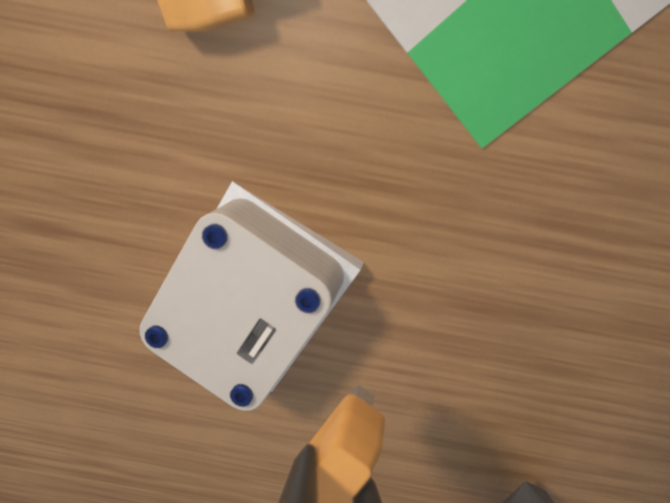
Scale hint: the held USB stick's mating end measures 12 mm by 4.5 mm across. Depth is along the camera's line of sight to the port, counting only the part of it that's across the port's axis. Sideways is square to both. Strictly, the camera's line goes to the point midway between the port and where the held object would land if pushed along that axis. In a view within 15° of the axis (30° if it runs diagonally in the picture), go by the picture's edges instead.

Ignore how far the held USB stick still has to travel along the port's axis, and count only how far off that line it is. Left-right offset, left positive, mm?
-27.3 mm
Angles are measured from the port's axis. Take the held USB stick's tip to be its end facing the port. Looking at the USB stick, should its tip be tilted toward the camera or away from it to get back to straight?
toward
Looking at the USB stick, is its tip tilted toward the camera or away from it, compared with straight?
away
